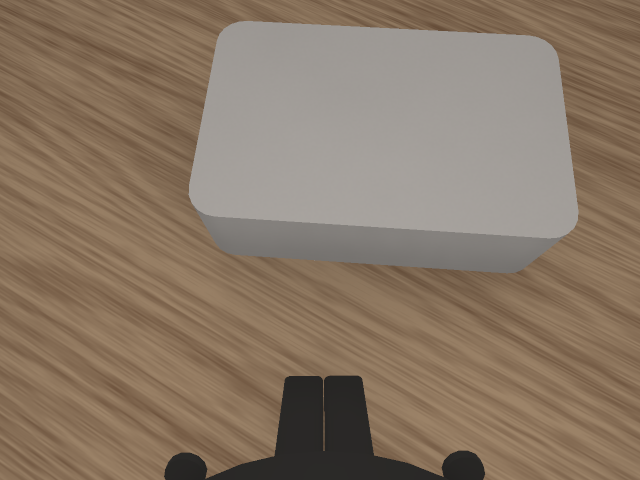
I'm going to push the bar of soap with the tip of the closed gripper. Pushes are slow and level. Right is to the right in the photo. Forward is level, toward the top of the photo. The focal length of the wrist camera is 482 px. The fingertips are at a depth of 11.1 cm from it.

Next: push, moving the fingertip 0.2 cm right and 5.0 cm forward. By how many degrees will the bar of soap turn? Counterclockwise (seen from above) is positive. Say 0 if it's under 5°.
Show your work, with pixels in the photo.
The push goes from (323, 400) to (330, 203).
In the photo, it goes mostly up.
The center of mass is at (377, 147). Projected to the push's height, it's at (376, 156).
The push's line passes left of the center of mass.
Pushing up, left of the center of mass, turns it clockwise.
Answer: -6

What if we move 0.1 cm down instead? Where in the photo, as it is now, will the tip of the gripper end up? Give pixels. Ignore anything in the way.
(323, 400)

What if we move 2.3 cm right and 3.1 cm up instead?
(459, 391)
